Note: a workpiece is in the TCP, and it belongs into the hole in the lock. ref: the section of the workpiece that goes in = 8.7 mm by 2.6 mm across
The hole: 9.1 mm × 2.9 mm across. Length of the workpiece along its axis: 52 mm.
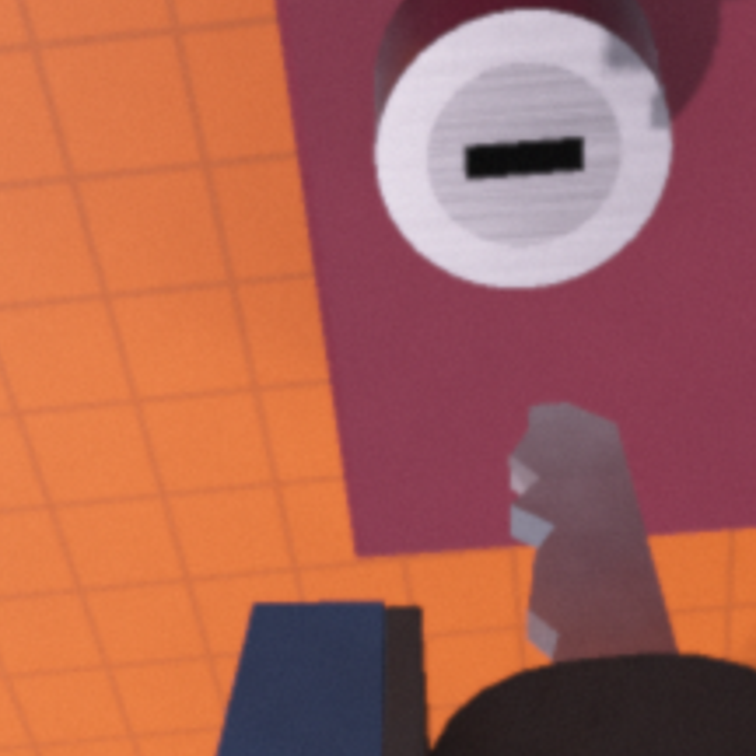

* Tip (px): (548,419)
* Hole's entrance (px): (524,158)
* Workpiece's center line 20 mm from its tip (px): (590,599)
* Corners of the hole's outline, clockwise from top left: (462,144), (584,135), (584,171), (465,180)
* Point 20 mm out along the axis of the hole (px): (542,321)
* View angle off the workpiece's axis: 35 degrees
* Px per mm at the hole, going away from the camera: 12.4
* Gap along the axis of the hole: 21.9 mm
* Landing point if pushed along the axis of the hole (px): (528,239)
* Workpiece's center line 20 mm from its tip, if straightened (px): (570,618)
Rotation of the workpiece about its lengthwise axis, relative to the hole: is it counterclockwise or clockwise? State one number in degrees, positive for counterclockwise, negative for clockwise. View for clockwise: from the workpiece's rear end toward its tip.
-2
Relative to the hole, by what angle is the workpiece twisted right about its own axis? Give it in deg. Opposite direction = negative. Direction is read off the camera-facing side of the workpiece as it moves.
2
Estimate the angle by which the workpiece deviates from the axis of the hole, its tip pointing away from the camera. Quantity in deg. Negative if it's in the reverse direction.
4
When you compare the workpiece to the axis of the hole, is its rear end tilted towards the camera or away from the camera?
Towards
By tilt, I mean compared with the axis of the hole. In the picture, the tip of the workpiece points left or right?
left
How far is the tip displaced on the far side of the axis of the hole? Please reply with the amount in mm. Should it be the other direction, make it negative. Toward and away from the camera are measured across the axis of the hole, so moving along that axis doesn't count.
6.8
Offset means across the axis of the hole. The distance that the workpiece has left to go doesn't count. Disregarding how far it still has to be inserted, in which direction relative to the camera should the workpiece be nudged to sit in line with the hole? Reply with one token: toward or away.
toward
